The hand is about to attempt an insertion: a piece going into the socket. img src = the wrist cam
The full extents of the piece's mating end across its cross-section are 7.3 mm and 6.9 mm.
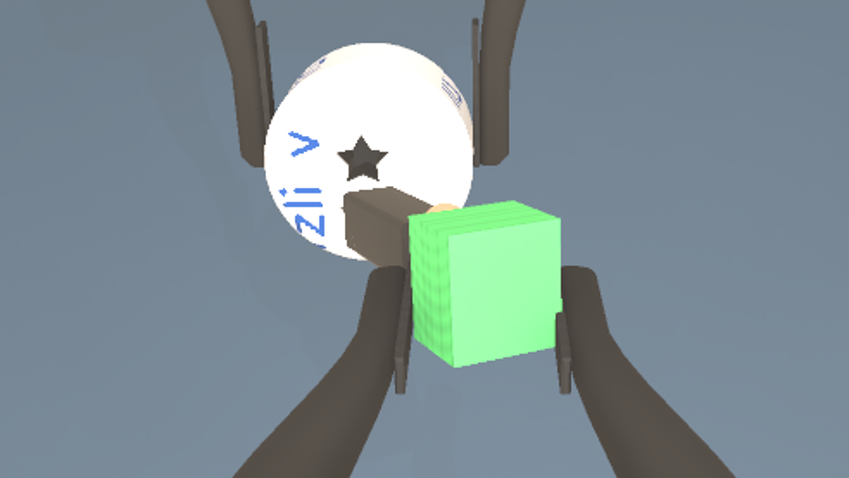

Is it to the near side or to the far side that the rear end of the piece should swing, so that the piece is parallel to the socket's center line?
far side

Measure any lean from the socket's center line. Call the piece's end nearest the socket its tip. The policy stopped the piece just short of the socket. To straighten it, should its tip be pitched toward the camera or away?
Its tip should be pitched toward the camera.

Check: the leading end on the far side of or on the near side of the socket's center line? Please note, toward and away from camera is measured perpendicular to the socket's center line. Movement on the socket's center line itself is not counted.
far side

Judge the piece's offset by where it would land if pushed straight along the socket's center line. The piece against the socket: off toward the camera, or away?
away

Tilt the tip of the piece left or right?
Right

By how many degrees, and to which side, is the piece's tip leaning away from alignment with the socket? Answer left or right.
22.4 degrees, left

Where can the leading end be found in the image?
[356, 209]

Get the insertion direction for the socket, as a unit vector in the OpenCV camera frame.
[0.04, -0.37, 0.93]

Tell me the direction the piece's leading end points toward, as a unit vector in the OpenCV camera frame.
[-0.41, -0.20, 0.89]

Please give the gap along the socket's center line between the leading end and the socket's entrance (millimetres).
11.2

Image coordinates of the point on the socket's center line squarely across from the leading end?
[355, 182]

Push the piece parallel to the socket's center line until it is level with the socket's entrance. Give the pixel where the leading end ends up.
[363, 186]

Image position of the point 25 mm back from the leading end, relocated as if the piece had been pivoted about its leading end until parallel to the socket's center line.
[338, 272]

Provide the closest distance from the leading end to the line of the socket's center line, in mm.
4.6
